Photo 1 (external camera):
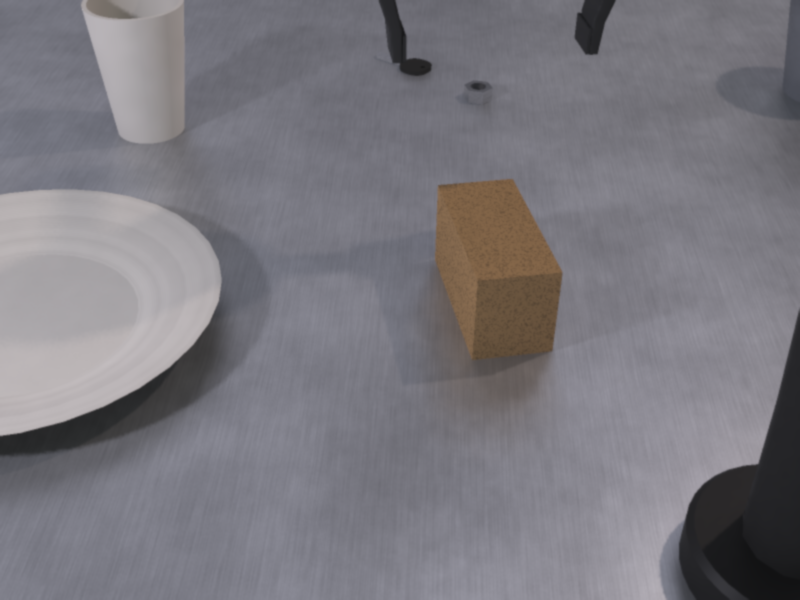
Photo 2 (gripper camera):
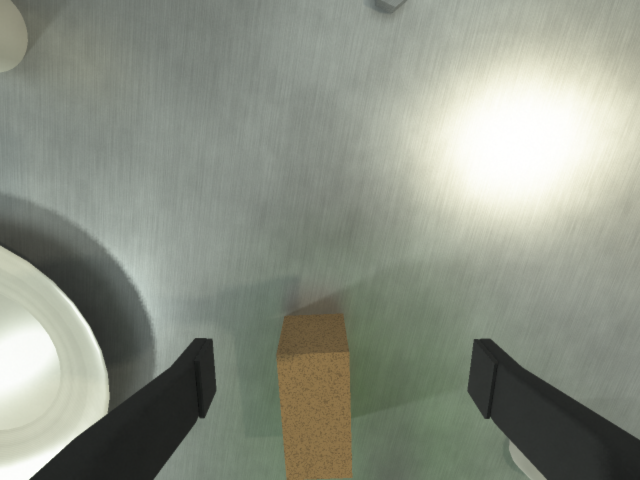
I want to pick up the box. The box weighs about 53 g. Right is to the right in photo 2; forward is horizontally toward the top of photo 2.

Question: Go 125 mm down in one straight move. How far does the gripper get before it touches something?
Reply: About 116 mm
